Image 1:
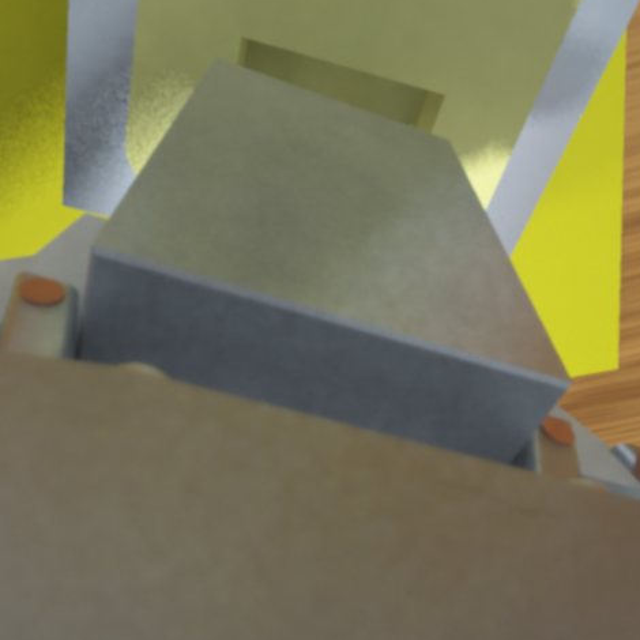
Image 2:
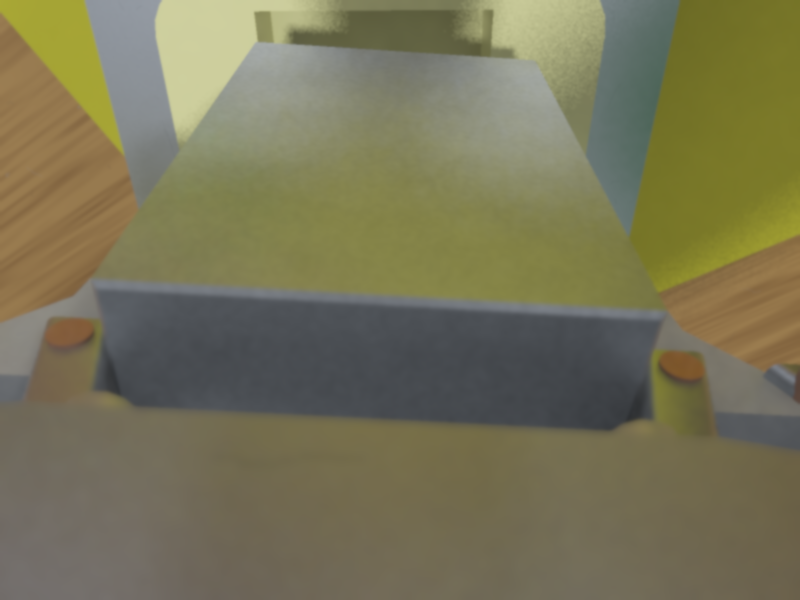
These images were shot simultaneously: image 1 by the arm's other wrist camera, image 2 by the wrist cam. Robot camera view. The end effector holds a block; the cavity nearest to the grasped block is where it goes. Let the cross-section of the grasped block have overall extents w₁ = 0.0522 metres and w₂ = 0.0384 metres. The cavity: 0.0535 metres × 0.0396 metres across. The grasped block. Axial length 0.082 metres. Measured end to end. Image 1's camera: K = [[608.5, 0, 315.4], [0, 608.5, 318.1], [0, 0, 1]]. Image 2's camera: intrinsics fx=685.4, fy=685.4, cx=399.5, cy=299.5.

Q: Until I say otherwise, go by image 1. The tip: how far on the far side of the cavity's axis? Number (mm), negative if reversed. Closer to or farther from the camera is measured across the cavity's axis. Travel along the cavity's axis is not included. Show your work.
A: Image 1: tip at (308, 180), cavity at (325, 141)
Image 2: tip at (390, 147), cavity at (376, 98)
Let g be the gap along the axis, d the offset away from image 1's camera, and s the offset to the right in image 1
s ≈ -3.8 mm
In image 1 it looks 8.7 mm out along the axis: 0.31 g + 0.95 d + 0.03 s = 8.7
In image 2 it looks 9.3 mm out along the axis: 0.33 g - 0.89 d + 0.31 s = 9.3
Solving: g = 30.2 mm, d = -0.6 mm
Final answer: -0.6
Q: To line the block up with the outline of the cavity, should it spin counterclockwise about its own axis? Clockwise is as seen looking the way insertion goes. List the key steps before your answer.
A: Across its tip, its midline runs from (198, 145) to (410, 214)
Matched to the cavity, that would run from (197, 152) to (413, 207)
So it's rolled about 4° clockwise
Final answer: Yes
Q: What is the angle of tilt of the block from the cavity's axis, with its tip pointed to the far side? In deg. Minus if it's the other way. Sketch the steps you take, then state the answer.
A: If it were straight, the block would be seen about 22° from end-on
It's seen about 22° from end-on
Its rear end leans 22 - 22 = 0°
Final answer: 0
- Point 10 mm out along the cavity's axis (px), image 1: (325, 154)
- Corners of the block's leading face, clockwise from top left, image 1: (218, 60), (445, 140), (380, 278), (181, 217)
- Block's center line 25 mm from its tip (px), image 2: (387, 203)
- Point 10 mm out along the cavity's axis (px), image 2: (374, 112)
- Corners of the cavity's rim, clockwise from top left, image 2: (253, 11), (493, 9), (482, 173), (274, 174)
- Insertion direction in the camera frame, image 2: [0.00, -0.58, 0.81]
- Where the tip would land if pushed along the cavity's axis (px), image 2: (392, 96)
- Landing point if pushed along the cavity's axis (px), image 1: (311, 138)
